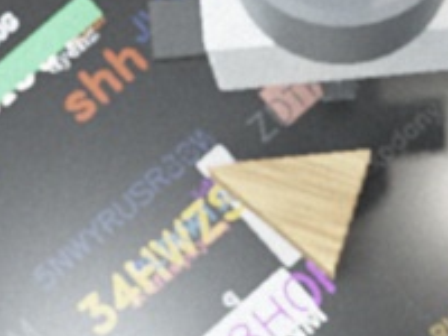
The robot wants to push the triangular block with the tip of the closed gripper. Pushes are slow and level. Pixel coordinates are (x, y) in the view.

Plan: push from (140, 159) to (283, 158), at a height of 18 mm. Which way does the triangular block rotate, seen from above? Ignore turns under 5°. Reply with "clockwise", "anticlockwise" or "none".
none
